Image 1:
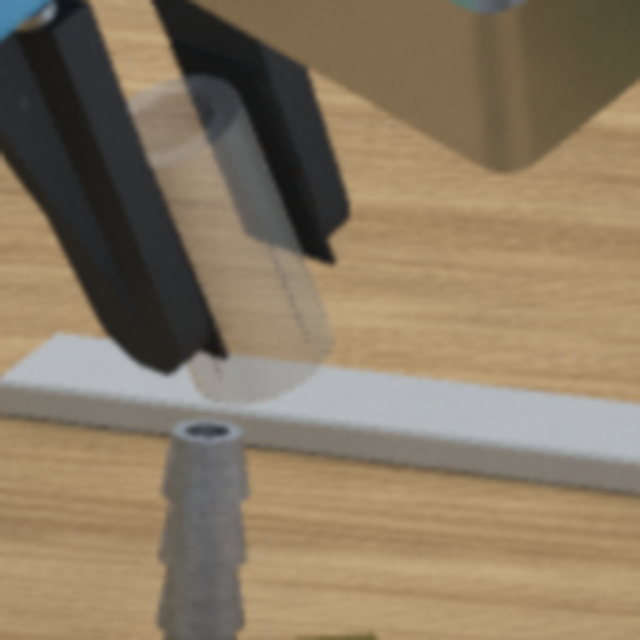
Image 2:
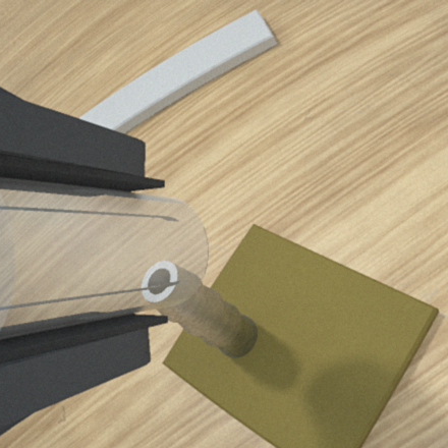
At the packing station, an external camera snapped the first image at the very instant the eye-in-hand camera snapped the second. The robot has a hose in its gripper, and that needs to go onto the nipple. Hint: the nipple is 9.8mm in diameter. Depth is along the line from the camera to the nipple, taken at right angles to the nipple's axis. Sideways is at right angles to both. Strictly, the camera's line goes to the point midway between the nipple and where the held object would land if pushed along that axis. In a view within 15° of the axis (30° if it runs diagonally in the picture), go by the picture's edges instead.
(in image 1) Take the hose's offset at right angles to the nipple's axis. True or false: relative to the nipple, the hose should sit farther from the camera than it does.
True
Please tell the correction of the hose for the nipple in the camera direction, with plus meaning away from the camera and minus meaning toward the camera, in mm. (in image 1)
+6.3 mm
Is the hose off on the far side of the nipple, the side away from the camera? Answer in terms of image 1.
No
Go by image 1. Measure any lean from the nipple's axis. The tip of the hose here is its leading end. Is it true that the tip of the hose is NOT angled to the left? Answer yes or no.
yes
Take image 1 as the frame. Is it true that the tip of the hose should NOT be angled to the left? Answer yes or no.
no
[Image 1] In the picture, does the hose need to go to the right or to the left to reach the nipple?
It needs to go to the left.
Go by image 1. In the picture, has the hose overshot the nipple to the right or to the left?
It has overshot to the right.
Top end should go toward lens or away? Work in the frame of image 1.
away
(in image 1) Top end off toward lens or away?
toward
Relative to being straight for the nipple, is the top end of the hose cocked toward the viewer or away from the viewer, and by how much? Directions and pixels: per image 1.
Toward the viewer, 20.0°
